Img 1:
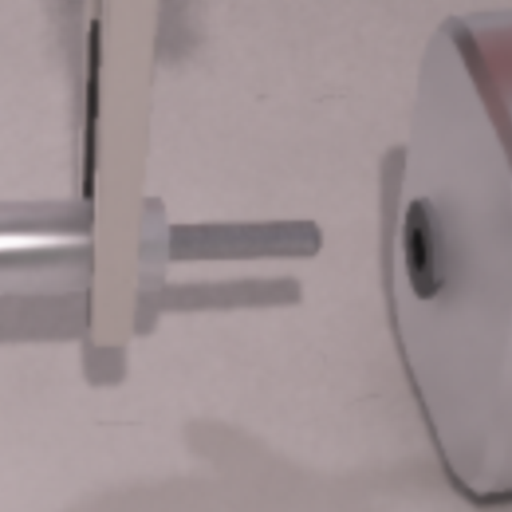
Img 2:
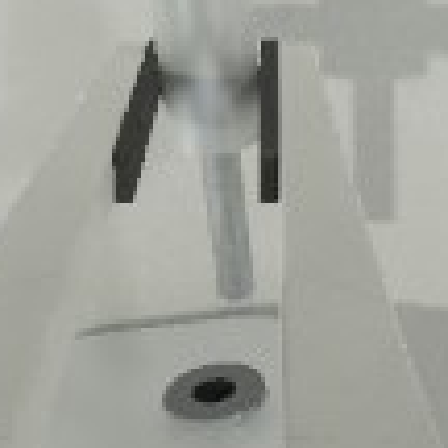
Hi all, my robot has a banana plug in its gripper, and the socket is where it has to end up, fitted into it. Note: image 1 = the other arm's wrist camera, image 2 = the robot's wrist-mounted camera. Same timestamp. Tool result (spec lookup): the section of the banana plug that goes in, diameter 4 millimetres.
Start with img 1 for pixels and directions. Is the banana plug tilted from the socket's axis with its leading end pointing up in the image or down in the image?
Down
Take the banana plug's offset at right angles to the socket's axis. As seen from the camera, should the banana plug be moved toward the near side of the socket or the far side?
near
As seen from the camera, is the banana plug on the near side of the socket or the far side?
far
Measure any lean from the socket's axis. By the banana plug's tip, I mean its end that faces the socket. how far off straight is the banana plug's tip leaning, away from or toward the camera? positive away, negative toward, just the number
+2°
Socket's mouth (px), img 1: [418, 249]
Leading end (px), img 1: [317, 238]
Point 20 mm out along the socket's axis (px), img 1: [241, 272]
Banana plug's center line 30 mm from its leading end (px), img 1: [51, 246]
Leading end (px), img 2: [237, 293]
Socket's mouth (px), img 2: [214, 390]
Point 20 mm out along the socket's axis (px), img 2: [187, 210]
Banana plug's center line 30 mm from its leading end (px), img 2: [203, 19]
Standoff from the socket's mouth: 10.5 mm
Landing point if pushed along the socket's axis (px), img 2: [250, 386]
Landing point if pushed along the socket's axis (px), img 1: [409, 227]
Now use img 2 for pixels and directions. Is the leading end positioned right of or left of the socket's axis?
Right
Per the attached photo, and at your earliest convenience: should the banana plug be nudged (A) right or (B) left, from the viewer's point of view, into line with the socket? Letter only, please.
B
